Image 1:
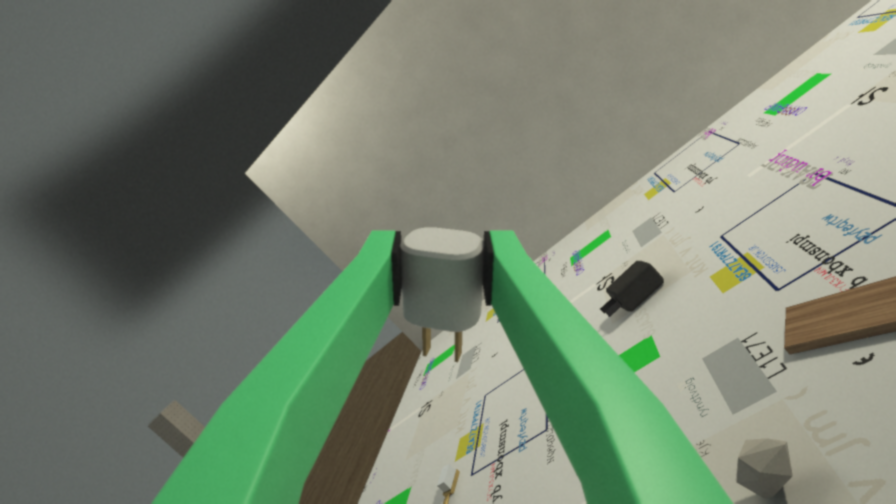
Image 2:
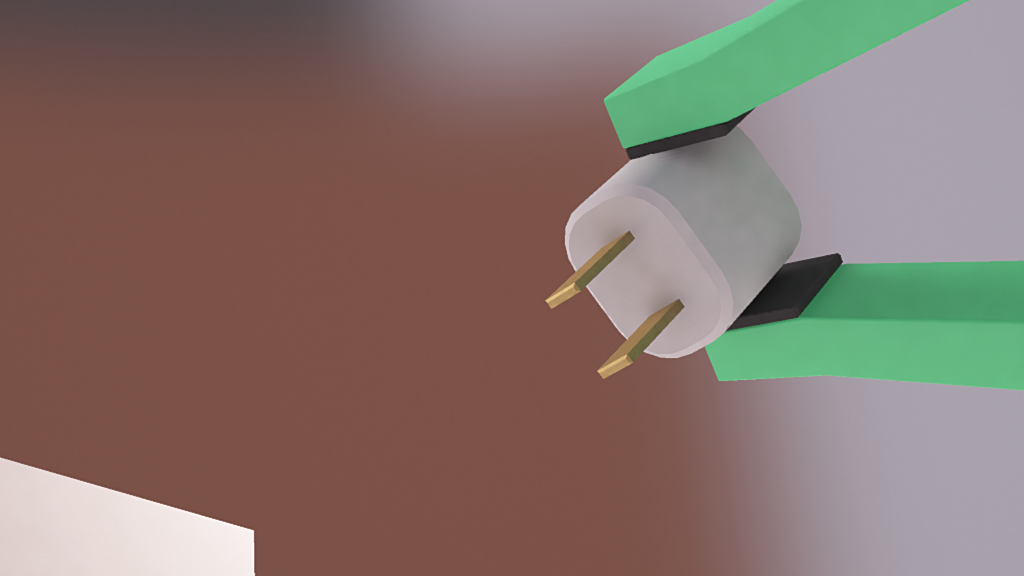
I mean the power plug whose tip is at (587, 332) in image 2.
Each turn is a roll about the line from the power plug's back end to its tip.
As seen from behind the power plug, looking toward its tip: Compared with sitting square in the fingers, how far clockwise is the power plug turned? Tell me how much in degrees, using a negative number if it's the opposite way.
16
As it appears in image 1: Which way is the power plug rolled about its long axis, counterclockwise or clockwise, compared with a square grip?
Clockwise
